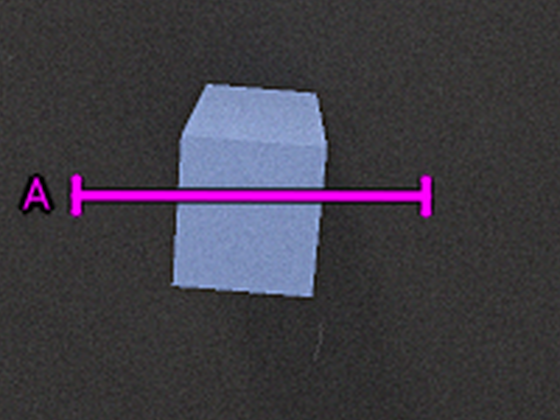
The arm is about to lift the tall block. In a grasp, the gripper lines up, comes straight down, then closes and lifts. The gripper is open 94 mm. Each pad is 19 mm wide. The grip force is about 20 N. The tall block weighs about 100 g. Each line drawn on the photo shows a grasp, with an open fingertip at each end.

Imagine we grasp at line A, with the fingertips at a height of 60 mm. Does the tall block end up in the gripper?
Yes.
